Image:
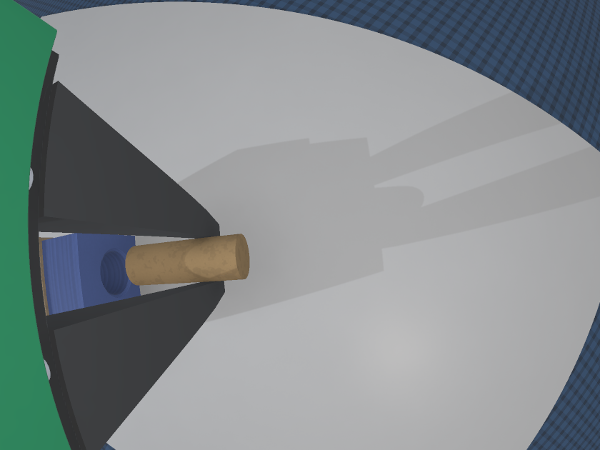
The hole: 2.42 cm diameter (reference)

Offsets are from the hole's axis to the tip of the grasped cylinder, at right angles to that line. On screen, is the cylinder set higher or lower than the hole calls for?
higher
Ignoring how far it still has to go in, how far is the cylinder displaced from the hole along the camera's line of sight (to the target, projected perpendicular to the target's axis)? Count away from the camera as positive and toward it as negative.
+4.4 mm
